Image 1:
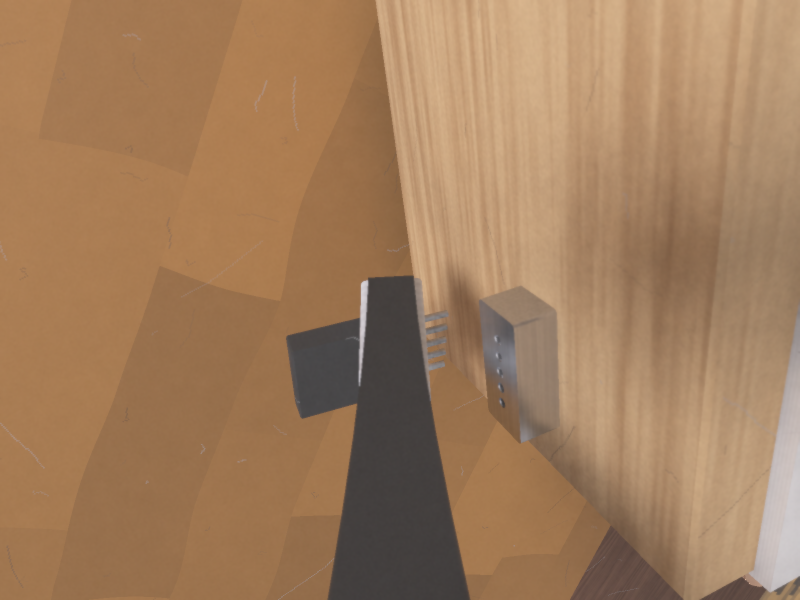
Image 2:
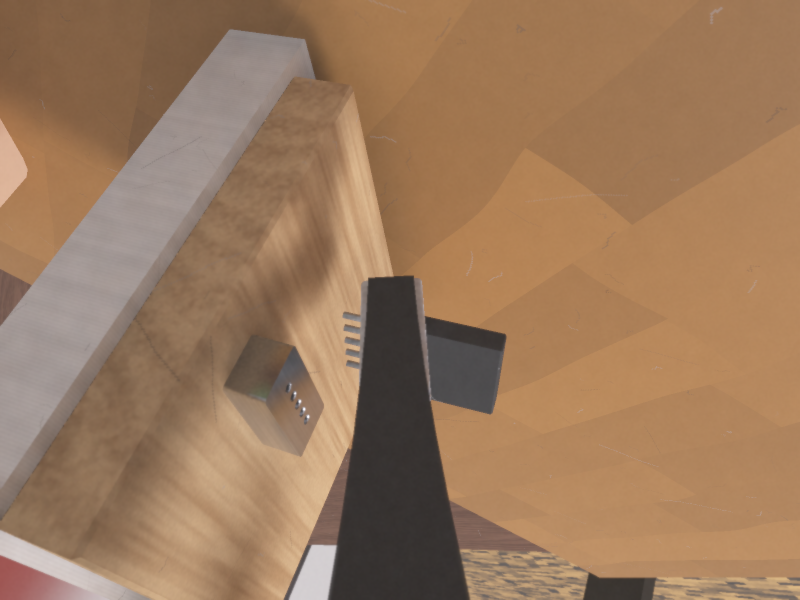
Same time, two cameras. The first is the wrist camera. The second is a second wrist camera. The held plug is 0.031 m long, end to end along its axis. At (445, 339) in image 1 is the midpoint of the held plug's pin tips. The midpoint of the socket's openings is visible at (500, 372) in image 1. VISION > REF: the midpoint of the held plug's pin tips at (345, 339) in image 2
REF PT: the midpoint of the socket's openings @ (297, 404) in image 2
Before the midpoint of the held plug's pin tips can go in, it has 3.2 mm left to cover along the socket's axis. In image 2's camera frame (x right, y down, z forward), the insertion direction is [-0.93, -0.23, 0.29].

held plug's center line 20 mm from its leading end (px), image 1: (350, 364)
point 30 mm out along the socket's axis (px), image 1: (347, 430)
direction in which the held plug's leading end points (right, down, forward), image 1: [0.94, -0.23, 0.27]
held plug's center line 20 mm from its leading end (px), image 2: (442, 362)
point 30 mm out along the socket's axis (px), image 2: (448, 450)
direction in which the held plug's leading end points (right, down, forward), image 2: [-0.95, -0.21, 0.21]
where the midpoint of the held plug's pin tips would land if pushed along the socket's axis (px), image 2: (331, 335)
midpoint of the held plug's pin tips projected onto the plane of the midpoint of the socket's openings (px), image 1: (459, 334)
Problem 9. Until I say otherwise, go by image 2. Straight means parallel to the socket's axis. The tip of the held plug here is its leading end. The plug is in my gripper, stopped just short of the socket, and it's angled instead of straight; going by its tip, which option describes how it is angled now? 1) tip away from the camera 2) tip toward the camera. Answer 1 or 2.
2
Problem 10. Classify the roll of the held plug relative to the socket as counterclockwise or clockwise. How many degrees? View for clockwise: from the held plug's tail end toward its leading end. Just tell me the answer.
14° clockwise
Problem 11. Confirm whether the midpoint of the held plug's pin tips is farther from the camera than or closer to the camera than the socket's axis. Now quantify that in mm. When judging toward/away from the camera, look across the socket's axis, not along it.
6 mm farther
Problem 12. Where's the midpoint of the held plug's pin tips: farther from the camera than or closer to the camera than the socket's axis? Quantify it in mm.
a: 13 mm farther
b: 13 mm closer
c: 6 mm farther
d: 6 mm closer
c
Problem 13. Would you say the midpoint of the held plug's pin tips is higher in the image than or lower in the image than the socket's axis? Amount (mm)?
15 mm higher
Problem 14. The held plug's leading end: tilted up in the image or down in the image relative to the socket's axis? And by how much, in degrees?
2° down
